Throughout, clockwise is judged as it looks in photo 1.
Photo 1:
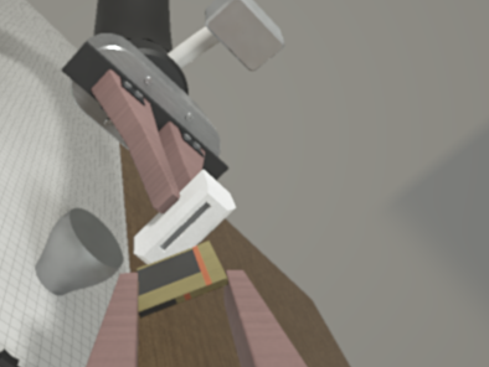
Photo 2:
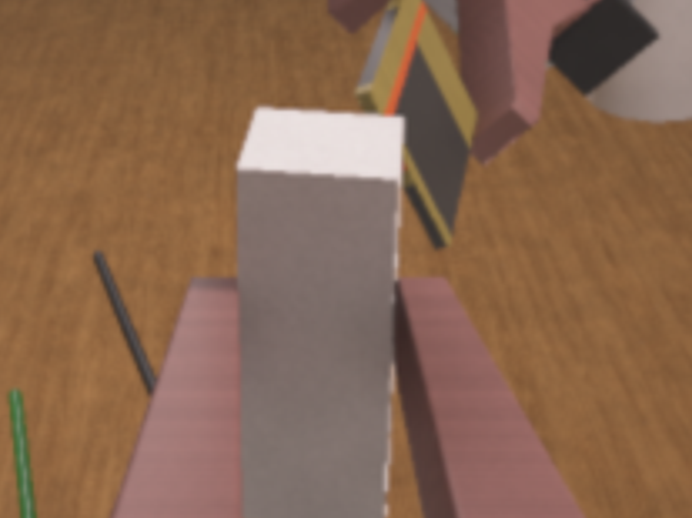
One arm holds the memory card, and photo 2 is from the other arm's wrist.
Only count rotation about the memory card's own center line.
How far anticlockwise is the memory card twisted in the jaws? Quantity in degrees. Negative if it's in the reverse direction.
20
